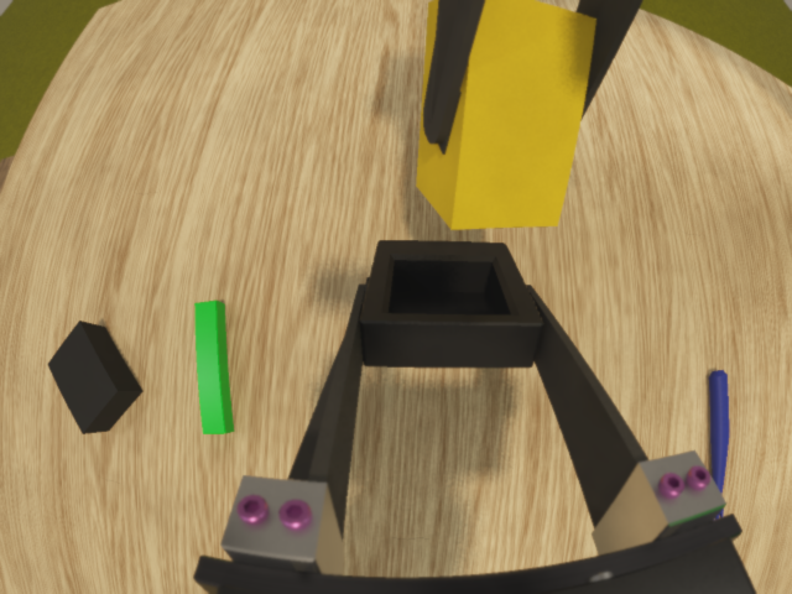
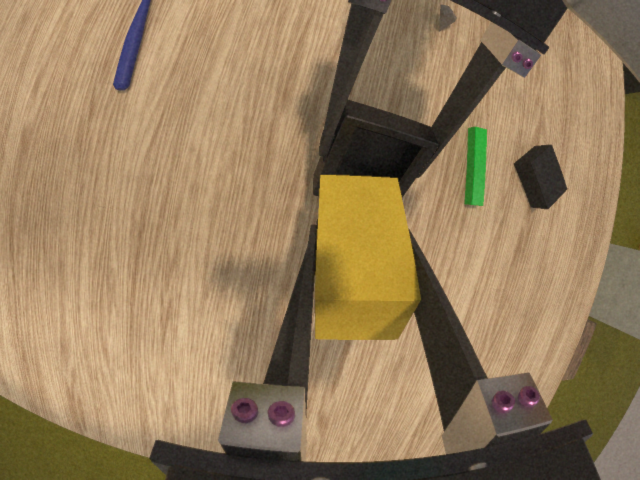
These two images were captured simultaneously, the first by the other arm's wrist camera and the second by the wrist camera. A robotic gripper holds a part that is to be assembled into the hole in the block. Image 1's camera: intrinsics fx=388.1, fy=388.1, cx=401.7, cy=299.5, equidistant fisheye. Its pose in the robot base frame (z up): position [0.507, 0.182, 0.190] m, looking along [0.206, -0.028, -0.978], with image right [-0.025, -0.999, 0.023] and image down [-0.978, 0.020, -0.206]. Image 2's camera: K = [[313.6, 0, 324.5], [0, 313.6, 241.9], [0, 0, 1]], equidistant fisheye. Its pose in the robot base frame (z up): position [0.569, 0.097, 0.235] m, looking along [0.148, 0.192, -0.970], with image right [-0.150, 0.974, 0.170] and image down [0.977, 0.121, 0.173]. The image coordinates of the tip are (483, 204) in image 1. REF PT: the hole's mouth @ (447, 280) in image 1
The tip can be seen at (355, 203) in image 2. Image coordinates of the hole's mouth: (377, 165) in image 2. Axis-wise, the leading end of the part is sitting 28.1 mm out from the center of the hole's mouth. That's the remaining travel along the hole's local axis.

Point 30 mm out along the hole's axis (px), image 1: (451, 206)
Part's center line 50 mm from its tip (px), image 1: (500, 72)
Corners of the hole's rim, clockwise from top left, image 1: (394, 255), (492, 258), (512, 312), (387, 310)
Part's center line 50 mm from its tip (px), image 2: (360, 276)
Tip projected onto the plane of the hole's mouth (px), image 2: (352, 170)
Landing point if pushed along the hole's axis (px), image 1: (477, 269)
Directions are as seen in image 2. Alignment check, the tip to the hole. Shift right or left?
Right
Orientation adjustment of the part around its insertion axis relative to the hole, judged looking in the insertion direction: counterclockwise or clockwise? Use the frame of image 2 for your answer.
clockwise
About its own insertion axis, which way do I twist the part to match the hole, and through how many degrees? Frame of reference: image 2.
Clockwise, through 16 degrees.
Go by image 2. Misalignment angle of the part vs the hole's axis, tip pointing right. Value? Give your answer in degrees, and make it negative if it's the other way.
1
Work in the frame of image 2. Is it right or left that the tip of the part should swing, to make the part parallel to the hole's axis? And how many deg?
Left, 1 degree
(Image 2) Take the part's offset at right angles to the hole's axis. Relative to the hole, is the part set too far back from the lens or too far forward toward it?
Too far back from the lens, 2.2 mm.
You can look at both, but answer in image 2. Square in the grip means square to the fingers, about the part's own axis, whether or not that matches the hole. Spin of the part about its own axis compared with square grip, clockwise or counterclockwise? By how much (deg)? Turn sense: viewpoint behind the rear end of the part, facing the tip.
0 degrees
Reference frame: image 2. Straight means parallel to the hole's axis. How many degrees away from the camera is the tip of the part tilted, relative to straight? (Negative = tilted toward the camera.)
5°
